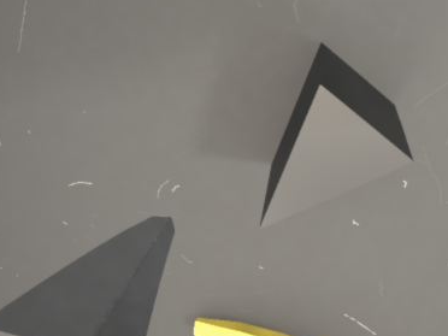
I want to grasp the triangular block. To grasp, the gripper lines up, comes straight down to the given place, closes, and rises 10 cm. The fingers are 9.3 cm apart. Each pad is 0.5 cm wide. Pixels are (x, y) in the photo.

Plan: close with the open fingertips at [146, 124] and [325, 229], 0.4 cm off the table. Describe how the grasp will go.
The fingers miss it, and close on air.
